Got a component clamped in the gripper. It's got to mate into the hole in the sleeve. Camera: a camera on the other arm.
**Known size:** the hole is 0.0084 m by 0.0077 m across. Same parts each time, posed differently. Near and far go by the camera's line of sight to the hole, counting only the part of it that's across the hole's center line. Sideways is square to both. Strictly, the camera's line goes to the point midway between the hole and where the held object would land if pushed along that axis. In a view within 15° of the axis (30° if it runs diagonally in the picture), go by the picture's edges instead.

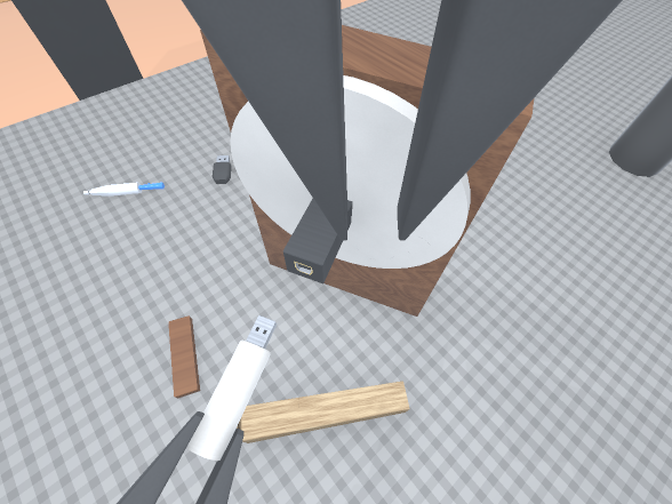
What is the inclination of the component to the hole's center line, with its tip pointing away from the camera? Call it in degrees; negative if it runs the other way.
-6

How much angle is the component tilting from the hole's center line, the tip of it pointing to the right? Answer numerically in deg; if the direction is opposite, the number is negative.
-1

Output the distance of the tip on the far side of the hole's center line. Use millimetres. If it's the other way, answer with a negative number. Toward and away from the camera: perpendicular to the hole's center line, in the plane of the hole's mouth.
-1

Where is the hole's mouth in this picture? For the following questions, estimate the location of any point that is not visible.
x=303, y=268

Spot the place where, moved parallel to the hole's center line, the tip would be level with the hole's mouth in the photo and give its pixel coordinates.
x=297, y=264

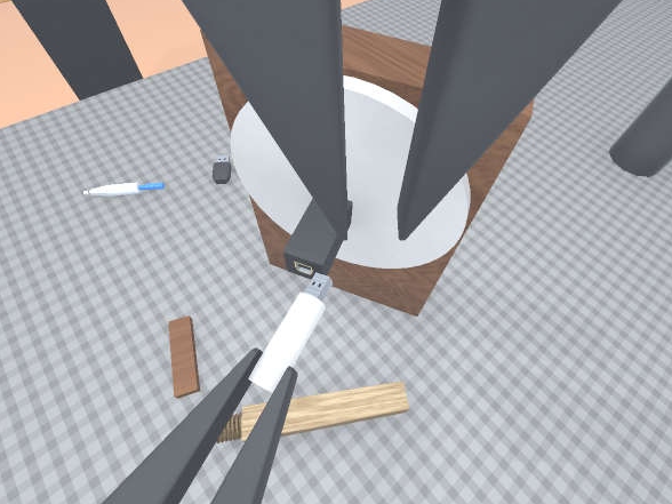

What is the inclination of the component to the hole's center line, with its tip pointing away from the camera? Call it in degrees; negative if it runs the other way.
-7

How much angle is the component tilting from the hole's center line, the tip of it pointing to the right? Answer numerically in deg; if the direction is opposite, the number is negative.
+5

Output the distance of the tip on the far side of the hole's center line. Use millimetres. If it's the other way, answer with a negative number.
-6

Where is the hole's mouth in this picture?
x=303, y=268

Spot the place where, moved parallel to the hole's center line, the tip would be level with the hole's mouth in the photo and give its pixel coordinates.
x=327, y=274

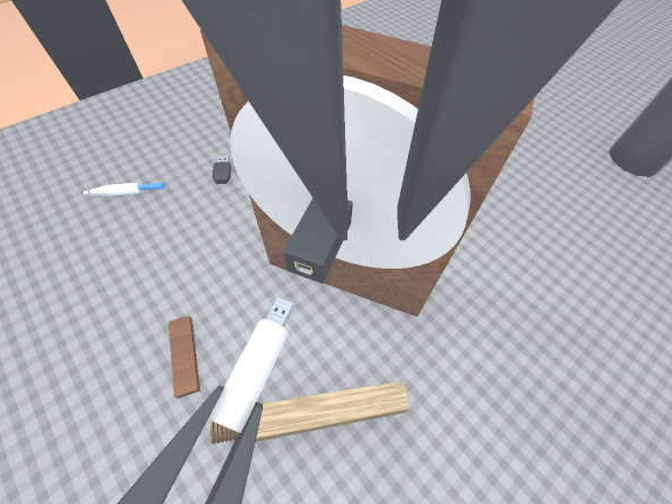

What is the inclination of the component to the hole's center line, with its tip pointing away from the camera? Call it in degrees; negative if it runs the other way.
0

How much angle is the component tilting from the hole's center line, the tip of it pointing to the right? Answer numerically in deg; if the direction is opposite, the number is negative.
0

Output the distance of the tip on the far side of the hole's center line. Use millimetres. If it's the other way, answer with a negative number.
0

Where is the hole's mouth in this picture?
x=303, y=268

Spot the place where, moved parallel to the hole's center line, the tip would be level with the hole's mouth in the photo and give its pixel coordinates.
x=303, y=268

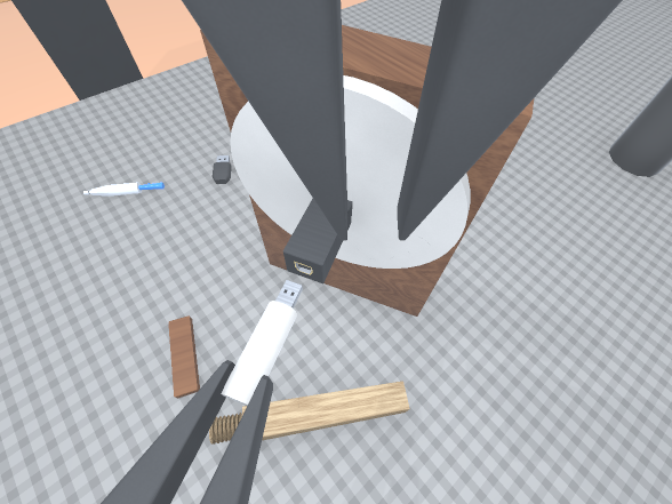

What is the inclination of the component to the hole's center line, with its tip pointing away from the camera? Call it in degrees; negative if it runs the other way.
0

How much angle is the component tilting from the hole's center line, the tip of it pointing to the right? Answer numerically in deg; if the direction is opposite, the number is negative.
0

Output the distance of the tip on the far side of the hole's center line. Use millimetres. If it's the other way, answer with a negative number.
0

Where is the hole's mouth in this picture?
x=303, y=268

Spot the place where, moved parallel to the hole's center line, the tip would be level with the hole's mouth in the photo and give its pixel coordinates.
x=303, y=268

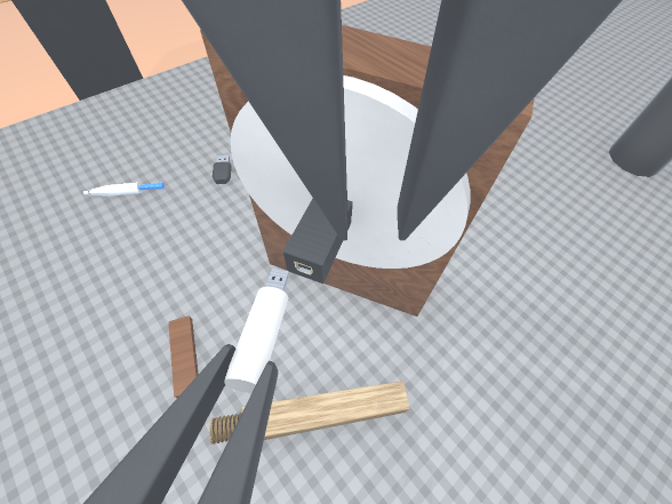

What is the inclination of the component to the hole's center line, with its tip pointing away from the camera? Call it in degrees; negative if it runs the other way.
+14

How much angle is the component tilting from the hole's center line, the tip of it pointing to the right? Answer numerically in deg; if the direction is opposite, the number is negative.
-8

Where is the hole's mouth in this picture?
x=303, y=268

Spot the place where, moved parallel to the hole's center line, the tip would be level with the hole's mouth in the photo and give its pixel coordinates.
x=287, y=261

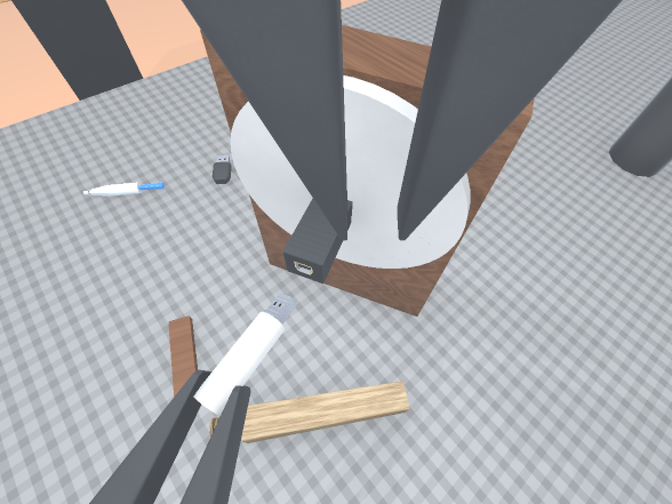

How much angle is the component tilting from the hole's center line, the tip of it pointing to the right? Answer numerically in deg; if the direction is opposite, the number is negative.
+11

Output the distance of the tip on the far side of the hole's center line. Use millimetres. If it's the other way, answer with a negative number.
+1

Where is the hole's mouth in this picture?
x=303, y=268

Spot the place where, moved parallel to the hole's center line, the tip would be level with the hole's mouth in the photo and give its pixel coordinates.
x=303, y=270

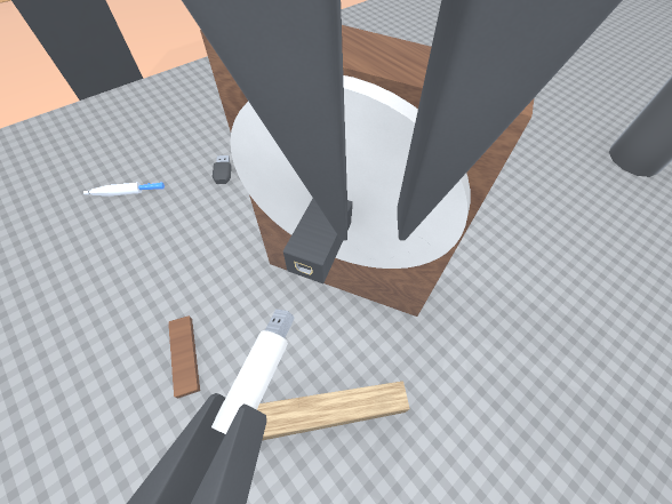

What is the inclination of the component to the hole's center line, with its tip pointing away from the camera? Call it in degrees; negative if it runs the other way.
0

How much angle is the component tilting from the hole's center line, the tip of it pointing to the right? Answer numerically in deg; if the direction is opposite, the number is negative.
0

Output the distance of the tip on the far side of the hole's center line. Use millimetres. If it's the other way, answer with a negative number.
+8

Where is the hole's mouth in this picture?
x=303, y=268

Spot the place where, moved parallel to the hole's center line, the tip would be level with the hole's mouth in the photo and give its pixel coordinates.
x=304, y=276
